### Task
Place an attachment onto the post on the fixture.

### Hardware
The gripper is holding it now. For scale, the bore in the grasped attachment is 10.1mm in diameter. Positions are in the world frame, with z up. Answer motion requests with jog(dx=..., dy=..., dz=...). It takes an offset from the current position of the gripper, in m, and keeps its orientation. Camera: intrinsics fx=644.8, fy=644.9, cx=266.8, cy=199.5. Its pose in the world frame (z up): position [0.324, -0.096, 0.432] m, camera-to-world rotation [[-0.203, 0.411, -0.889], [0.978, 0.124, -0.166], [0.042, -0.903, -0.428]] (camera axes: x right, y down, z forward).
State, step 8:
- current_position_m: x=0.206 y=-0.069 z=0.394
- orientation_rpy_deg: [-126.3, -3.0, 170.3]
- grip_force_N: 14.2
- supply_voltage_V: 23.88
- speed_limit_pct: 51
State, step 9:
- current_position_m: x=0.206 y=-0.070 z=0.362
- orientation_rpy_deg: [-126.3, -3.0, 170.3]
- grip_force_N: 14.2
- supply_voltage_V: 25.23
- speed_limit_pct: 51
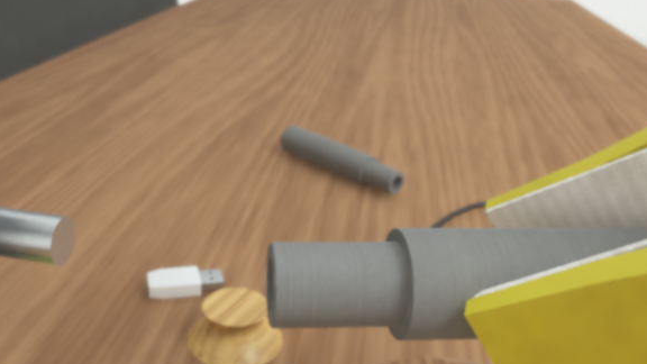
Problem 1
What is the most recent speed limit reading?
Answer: 51%
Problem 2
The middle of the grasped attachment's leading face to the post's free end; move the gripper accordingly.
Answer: jog(dx=0.000, dy=-0.042, dz=0.003)
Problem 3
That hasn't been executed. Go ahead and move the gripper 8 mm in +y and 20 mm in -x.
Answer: jog(dx=-0.020, dy=0.008, dz=0.000)
